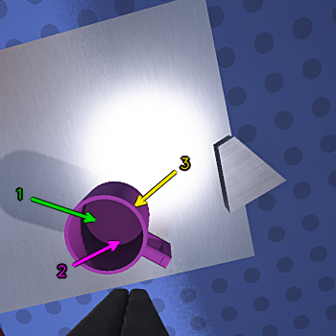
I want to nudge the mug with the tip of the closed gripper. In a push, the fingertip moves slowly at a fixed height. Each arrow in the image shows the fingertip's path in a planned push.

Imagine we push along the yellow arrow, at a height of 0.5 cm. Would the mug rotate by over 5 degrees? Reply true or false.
false
